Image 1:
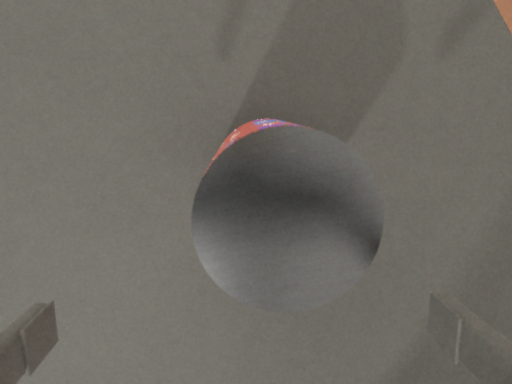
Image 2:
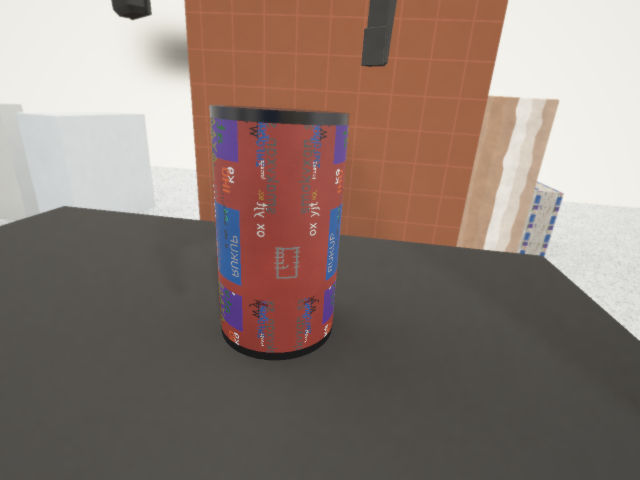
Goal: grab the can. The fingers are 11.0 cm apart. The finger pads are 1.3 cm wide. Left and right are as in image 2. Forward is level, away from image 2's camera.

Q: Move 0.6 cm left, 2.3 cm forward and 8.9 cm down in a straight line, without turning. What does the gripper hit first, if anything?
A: Nothing
